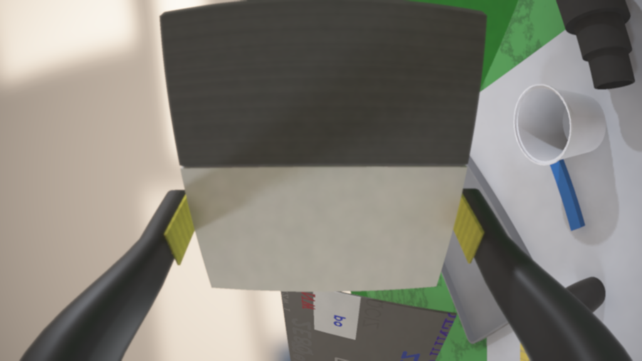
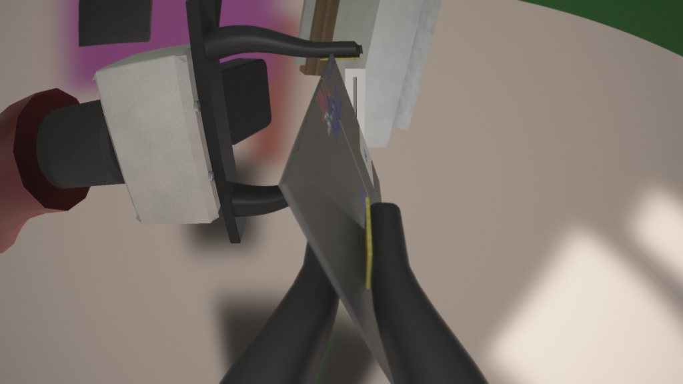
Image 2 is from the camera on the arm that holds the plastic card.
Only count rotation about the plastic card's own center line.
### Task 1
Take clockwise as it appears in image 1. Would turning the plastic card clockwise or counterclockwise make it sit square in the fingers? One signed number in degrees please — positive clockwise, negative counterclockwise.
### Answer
-19
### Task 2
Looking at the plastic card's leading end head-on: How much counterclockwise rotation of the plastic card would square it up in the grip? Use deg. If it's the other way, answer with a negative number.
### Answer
19
